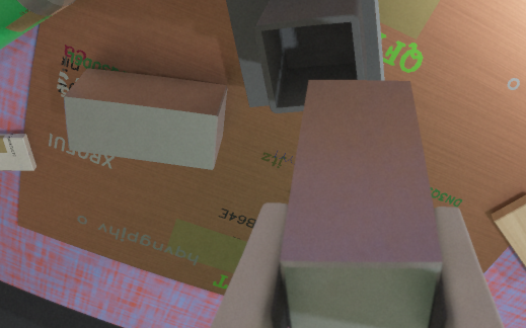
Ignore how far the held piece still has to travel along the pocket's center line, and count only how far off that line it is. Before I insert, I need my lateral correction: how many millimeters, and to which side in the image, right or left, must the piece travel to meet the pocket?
18.2 mm, left
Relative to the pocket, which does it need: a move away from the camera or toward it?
toward
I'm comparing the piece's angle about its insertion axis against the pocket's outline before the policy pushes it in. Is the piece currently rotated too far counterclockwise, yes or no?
No.
